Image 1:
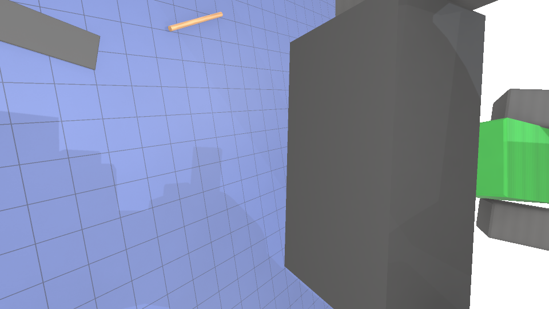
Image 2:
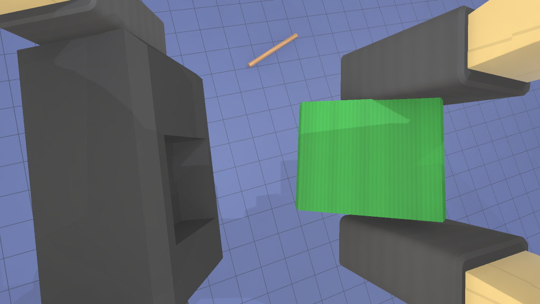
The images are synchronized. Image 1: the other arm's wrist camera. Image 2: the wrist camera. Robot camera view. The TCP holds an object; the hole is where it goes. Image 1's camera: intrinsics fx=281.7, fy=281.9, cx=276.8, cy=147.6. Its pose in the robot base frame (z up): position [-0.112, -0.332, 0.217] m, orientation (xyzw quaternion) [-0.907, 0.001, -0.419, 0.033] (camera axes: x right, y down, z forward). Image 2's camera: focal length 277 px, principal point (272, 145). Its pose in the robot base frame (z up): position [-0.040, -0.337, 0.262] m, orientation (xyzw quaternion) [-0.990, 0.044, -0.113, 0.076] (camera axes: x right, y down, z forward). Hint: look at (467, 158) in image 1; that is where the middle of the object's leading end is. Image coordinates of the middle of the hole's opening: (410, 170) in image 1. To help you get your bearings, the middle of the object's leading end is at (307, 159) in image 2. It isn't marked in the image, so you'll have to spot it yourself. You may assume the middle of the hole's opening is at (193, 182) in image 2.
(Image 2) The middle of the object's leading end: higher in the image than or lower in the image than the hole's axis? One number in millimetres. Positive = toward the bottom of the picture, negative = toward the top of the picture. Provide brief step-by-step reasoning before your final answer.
Leading end at (307, 159), hole at (193, 182)
Gap along the axis ≈ 25.3 mm
Pushed straight in, it lands at (195, 172)
Its miss has a component of 10.3 px toward the top of the picture
Scale that way ≈ 4.49 px/mm
Offset = 10.3 / 4.49 = 2.3 mm
Answer: -2.3
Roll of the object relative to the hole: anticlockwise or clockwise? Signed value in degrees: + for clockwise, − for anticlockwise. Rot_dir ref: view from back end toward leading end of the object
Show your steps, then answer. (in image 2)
Across its leading end, its midline runs from (305, 203) to (308, 117)
Matched to the hole, that would run from (307, 202) to (307, 116)
So it's rolled about 8° clockwise
Answer: +8
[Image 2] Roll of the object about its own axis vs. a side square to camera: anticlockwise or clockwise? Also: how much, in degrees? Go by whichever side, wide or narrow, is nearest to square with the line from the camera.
Clockwise, 5°
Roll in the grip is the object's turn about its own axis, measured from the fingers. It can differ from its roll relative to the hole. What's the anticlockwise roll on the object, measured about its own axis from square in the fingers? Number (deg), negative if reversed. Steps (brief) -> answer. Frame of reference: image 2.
Across its leading end, its midline runs from (305, 203) to (308, 117)
Square in the fingers, that would run from (307, 202) to (307, 116)
So it's rolled about 8° clockwise
Answer: -8
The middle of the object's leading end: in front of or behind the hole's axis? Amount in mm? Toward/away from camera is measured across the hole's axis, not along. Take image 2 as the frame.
Behind, 1.6 mm
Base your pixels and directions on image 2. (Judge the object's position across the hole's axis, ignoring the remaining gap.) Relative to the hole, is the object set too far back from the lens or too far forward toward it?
Too far back from the lens, 1.6 mm.
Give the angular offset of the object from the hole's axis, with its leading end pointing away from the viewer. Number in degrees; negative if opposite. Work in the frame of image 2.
+9
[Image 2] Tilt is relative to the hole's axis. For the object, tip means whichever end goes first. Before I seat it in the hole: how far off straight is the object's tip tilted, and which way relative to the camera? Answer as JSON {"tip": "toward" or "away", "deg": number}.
{"tip": "away", "deg": 9}
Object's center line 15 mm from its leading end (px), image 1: (505, 165)
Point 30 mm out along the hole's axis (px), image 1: (483, 166)
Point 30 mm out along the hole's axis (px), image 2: (331, 167)
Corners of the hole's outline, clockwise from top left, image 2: (163, 134), (206, 138), (215, 217), (176, 245)
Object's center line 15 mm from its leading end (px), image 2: (382, 161)
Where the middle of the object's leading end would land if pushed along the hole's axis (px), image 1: (404, 160)
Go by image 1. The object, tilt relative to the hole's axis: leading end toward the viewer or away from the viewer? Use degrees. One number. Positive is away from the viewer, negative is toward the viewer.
+9
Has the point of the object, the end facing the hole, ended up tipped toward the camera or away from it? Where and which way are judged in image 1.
Away from it
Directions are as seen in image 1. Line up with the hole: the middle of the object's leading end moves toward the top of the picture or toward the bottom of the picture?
Down
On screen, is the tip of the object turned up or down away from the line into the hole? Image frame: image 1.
up
